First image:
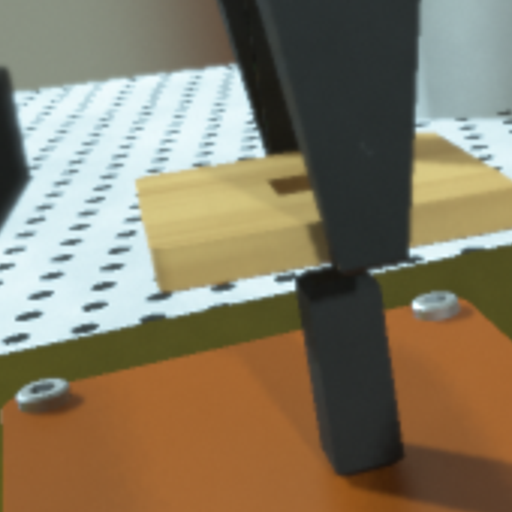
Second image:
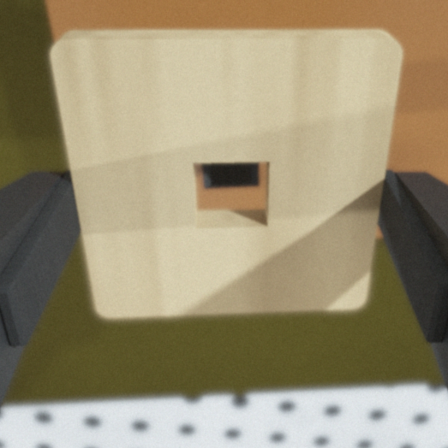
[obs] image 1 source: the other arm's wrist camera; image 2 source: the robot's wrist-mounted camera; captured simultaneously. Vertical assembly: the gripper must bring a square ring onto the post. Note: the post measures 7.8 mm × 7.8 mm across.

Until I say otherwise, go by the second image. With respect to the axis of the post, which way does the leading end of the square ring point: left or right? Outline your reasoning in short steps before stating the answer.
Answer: Leading end at (230, 179)
10 mm back along its center line: (233, 221)
If it were straight, that would be at (230, 220)
The difference has a component of 2.8 px right
At about 9.34 px/mm, that's 2.8 / 9.34 = 0.3 mm
Its tail end leans asin(0.3 / 10) = 2° that way, so its leading end points left
Answer: Left
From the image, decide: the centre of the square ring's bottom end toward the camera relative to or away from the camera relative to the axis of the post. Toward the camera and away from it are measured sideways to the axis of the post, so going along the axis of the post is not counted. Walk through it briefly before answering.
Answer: The second image: leading end at (230, 179), post at (230, 165)
The first image: leading end at (318, 220), post at (335, 272)
Let g be the gap along the axis, d the offset away from the second image's camera, and s the offset to the right in the second image
s ≈ 0.0 mm
In the second image it looks 1.6 mm out along the axis: 0.42 g + 0.91 d = 1.6
In the first image it looks 5.7 mm out along the axis: 0.95 g + 0.04 d + 0.3 s = 5.7
Solving: g = 6.0 mm, d = -1.0 mm
Answer: Toward
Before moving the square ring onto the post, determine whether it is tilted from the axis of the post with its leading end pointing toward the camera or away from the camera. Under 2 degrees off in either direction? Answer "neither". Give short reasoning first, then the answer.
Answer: If it were straight, the square ring would be seen about 26° from end-on
It's seen about 27° from end-on
Its tail end leans 27 - 26 = 1° away from the camera, so its leading end points toward the camera
Answer: neither
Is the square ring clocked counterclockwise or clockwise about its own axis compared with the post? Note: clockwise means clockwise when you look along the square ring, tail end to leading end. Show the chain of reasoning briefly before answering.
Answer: Across its leading end, its midline runs from (83, 182) to (373, 176)
Matched to the post, that would run from (84, 187) to (373, 170)
So it's rolled about 2° clockwise
Answer: Clockwise
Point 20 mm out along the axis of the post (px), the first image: (307, 90)
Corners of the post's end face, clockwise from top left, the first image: (304, 270), (353, 260), (366, 273), (315, 284)
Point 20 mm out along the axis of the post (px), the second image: (230, 247)
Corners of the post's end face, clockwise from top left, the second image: (207, 147), (250, 145), (251, 183), (210, 185)
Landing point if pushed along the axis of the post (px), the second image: (230, 159)
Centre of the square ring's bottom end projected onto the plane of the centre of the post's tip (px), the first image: (326, 273)
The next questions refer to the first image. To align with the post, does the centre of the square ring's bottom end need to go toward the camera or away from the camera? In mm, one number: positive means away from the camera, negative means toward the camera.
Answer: +0.1
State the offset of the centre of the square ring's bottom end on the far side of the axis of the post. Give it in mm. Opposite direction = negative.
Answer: -0.1
